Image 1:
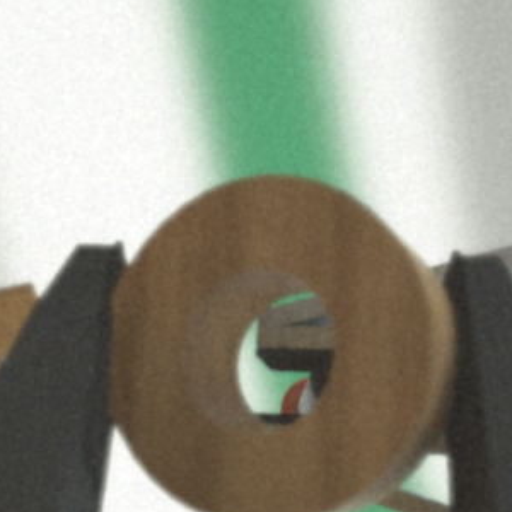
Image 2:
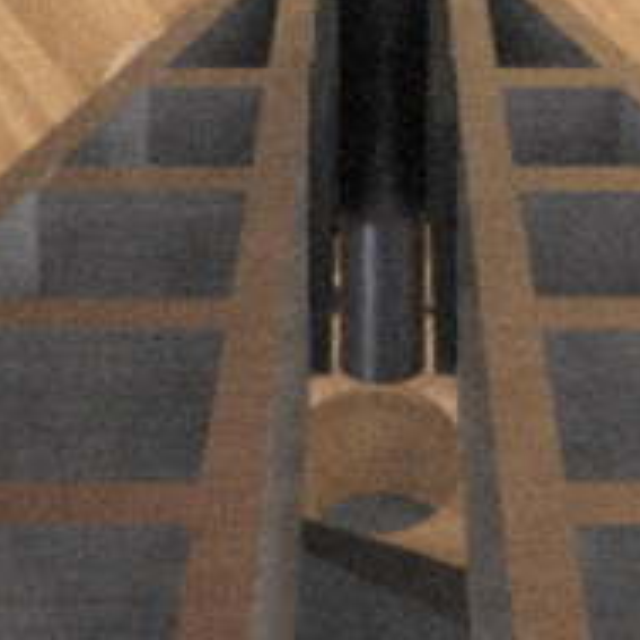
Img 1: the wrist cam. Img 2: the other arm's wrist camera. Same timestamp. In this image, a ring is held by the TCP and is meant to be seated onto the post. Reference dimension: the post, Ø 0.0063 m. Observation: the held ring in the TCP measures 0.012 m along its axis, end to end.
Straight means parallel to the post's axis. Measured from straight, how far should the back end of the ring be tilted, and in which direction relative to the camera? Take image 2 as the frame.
20.6°, toward the camera

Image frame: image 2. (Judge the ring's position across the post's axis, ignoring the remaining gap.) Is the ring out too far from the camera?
Yes

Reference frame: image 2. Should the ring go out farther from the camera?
No

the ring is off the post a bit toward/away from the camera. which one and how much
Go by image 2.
away, 3.9 mm
